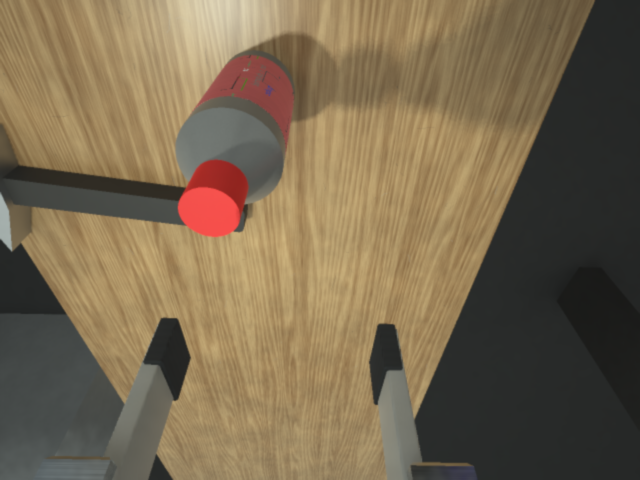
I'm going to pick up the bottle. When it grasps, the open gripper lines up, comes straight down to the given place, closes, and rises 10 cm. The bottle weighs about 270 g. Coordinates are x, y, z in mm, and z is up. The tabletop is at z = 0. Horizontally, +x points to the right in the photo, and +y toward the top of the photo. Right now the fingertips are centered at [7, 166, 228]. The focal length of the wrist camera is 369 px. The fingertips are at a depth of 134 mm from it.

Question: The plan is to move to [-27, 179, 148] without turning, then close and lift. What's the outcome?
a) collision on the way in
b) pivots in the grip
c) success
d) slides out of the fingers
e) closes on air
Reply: c

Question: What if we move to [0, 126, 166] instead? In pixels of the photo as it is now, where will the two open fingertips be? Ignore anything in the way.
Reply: [221, 286] and [342, 290]

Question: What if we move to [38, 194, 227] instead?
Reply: [262, 281] and [475, 287]

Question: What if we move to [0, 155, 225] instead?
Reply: [175, 348] and [351, 352]

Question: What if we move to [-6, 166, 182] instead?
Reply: [185, 253] and [334, 257]
